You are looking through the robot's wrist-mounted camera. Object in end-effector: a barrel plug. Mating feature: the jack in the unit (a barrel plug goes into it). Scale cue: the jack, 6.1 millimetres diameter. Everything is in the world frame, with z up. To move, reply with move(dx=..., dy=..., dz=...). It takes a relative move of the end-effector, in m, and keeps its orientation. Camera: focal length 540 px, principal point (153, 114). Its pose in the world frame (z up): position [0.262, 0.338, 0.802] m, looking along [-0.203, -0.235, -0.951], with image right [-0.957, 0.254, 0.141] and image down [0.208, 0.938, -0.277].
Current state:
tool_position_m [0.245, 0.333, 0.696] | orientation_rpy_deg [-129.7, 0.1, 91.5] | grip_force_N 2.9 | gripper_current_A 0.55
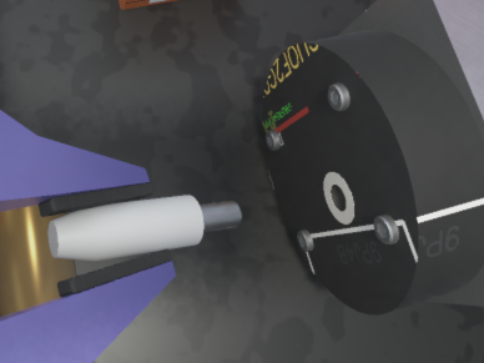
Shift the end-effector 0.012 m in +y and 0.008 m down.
move(dx=0.000, dy=0.012, dz=-0.008)

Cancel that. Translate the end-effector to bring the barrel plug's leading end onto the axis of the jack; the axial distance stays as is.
move(dx=0.000, dy=0.002, dz=-0.002)

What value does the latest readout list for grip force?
2.9 N
